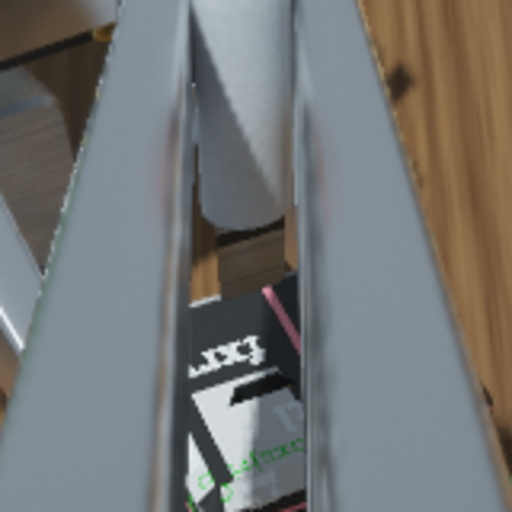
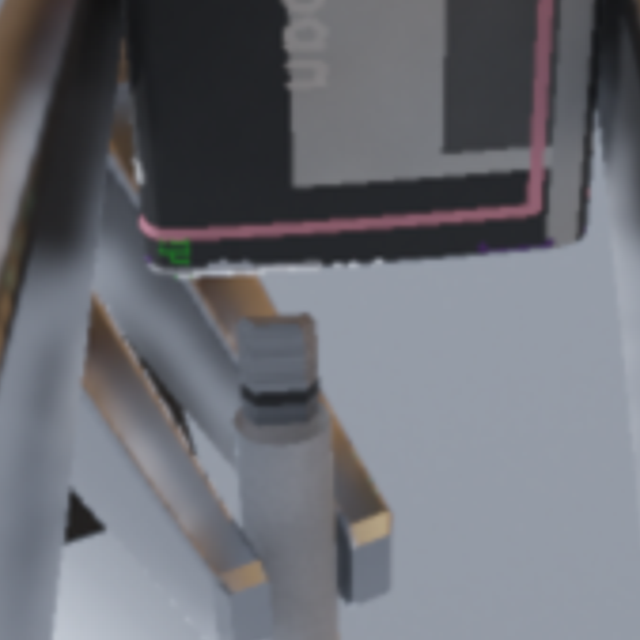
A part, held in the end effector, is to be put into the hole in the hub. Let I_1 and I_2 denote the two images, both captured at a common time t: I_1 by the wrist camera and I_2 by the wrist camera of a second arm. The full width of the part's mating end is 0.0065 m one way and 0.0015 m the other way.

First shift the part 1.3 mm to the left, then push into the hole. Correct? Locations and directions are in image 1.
No. That move goes the wrong way. Tilt the part's back end 2 degrees to the right and 5 degrees toward the viewer, pivoting on its tip. Shift the part 1.3 mm to the right. Then slide it straight in.
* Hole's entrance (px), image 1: x=260, y=386
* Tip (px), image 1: x=249, y=287
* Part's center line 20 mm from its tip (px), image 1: x=244, y=122
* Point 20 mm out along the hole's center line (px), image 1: x=265, y=259
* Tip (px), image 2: x=276, y=319
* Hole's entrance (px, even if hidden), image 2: x=282, y=166
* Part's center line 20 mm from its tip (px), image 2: x=286, y=496
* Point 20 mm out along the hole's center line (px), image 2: x=289, y=351
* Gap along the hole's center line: 15.3 mm
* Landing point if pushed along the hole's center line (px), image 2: x=269, y=175
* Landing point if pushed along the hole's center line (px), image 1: x=247, y=383
